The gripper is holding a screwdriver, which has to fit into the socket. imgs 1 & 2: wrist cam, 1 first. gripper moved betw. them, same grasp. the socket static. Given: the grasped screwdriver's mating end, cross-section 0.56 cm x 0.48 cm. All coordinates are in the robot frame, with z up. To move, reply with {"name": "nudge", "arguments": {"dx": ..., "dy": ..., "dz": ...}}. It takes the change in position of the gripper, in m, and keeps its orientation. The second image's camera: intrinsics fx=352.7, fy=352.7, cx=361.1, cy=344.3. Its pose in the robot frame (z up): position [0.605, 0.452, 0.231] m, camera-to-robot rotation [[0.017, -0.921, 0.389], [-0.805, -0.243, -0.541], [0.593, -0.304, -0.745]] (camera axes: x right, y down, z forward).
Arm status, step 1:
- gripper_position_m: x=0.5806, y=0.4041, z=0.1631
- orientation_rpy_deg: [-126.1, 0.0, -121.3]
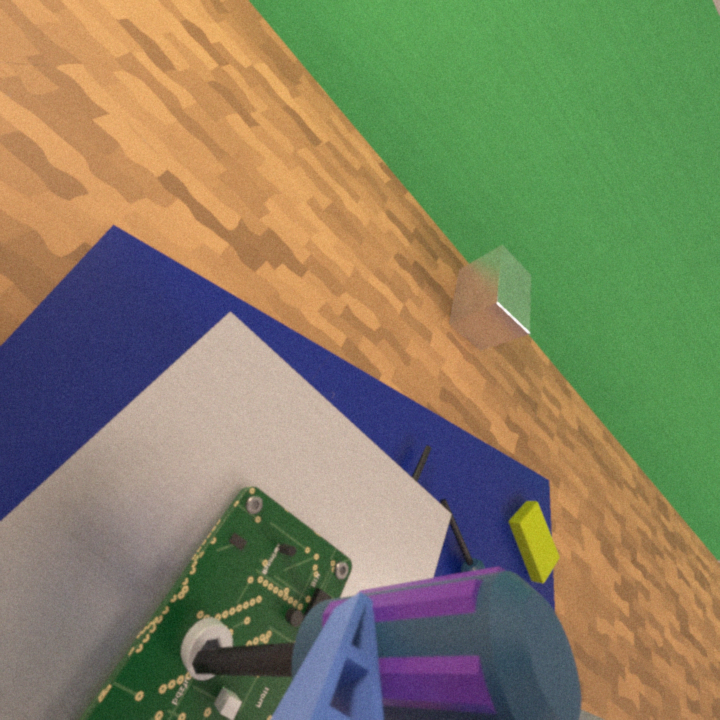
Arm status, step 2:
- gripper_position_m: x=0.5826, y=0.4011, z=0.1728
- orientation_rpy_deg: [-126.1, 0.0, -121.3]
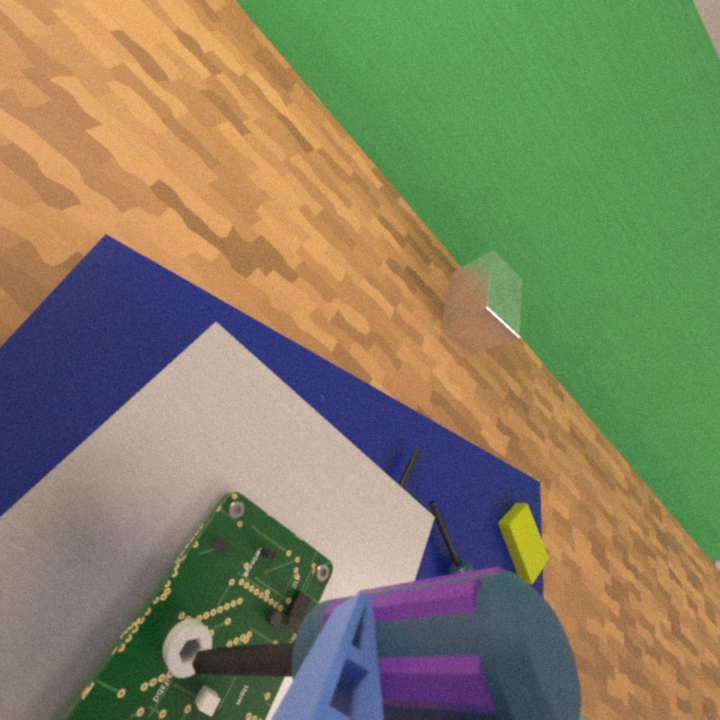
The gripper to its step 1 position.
{"name": "nudge", "arguments": {"dx": -0.0020, "dy": 0.0030, "dz": -0.0097}}
